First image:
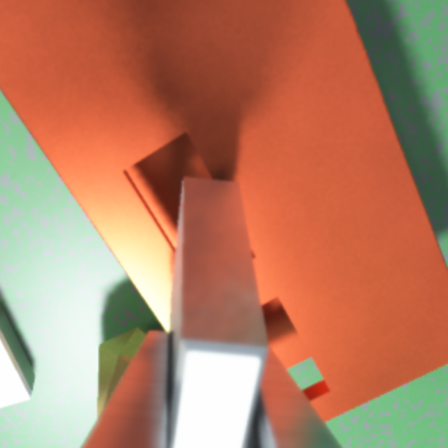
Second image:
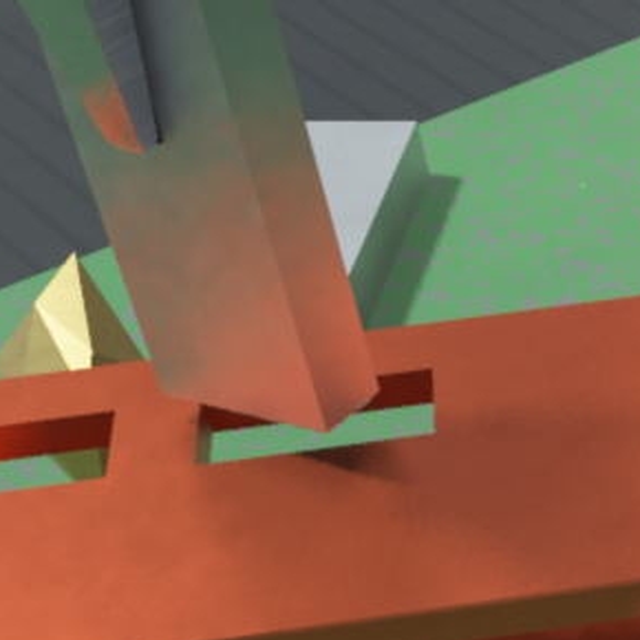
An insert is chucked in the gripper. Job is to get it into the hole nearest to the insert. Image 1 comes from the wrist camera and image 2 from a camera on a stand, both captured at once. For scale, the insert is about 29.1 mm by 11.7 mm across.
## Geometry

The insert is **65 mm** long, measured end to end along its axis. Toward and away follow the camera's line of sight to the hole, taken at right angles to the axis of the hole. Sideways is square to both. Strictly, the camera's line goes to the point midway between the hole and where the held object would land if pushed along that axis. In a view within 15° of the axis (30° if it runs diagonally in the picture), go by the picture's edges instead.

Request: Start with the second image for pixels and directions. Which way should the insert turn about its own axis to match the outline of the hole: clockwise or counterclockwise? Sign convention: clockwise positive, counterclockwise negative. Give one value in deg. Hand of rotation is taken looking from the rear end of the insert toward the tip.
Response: -35.8
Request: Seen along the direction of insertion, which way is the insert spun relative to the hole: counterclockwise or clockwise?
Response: It's spun clockwise.
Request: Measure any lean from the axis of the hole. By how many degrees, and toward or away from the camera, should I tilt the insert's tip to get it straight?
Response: 5.6 degrees, away from the camera.
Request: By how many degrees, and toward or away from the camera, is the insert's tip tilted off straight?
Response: 5.6 degrees, toward the camera.
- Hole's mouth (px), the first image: (191, 216)
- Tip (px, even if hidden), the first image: (202, 241)
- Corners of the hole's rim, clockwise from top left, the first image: (122, 171), (186, 131), (256, 257), (197, 289)
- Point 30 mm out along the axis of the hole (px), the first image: (206, 271)
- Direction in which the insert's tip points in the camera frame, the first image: [0.03, -0.58, 0.81]
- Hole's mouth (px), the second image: (316, 415)
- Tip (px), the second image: (273, 399)
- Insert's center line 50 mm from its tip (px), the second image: (164, 52)
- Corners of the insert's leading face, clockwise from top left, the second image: (177, 398), (221, 367), (369, 400), (327, 433)
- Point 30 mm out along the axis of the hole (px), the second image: (256, 230)
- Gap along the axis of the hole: 3 mm
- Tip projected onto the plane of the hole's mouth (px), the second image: (279, 418)
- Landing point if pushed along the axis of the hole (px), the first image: (201, 235)
